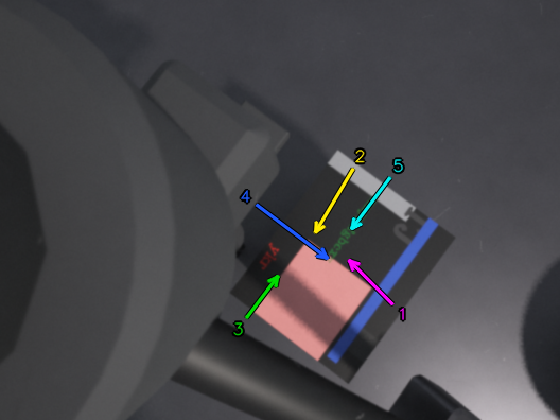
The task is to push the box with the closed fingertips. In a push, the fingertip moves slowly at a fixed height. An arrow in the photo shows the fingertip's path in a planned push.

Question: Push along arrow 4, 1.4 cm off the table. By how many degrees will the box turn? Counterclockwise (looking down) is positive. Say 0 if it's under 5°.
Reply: 0
